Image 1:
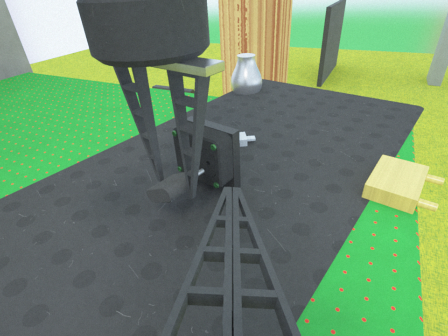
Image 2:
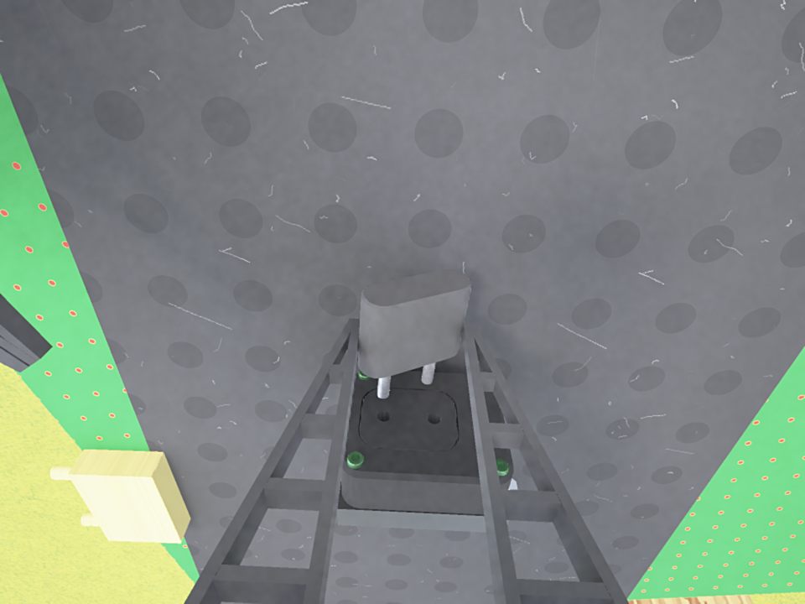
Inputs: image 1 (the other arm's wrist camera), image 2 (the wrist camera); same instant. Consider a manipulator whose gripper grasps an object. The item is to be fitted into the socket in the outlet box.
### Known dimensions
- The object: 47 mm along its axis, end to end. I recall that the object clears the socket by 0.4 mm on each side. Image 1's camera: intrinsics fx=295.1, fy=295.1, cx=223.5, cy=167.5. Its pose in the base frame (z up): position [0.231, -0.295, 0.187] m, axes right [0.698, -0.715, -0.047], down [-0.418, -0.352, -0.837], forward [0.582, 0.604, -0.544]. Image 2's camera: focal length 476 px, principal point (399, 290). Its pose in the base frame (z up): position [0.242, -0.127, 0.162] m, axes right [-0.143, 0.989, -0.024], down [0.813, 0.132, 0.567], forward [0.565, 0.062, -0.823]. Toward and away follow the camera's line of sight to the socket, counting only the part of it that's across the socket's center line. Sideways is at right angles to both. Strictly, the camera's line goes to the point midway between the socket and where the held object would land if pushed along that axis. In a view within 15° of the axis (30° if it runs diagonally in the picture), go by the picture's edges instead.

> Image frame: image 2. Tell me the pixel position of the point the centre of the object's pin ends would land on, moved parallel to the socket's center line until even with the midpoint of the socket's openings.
(404, 402)
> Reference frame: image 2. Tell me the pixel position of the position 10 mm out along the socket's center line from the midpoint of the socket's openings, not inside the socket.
(410, 399)
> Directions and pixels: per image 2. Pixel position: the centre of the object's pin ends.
(405, 388)
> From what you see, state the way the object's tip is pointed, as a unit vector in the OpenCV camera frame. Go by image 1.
[0.65, -0.44, 0.62]
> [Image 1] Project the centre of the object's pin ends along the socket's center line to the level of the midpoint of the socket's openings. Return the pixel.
(202, 167)
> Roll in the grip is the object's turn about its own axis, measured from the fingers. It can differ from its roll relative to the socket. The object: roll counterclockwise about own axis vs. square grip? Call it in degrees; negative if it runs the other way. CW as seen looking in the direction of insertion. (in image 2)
+28.4
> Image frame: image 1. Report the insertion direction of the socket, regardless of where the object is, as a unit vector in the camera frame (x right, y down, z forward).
[0.63, -0.45, 0.64]
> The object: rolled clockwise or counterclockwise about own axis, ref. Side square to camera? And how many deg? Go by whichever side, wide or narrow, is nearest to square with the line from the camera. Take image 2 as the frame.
counterclockwise, 33.1°
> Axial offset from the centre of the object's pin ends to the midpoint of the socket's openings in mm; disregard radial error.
8.0 mm
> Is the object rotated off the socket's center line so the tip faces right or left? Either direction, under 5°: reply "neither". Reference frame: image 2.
neither
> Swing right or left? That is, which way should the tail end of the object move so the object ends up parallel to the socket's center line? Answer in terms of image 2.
left
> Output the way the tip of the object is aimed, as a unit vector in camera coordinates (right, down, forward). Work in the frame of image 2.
[-0.09, 0.82, 0.57]
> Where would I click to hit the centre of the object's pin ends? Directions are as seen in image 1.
(197, 171)
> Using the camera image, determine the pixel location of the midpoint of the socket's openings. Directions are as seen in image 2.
(408, 417)
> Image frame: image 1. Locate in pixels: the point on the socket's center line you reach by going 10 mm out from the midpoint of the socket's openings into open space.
(193, 165)
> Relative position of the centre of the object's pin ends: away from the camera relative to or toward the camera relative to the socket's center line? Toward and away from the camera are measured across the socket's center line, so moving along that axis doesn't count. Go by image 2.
away
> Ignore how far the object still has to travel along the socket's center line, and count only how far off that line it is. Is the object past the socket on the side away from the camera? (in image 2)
Yes
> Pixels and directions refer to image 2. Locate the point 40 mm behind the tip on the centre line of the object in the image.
(416, 304)
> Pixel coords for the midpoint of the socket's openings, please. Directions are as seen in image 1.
(200, 160)
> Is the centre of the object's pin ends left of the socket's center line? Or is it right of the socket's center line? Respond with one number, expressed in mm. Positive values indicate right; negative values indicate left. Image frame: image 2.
-2.3
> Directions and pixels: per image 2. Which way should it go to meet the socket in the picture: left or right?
Right
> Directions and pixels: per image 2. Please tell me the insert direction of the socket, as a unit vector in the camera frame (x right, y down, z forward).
[-0.05, 0.82, 0.57]
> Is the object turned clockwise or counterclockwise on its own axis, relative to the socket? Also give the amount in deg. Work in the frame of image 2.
counterclockwise, 28.4°
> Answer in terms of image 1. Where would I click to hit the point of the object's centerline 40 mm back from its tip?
(164, 191)
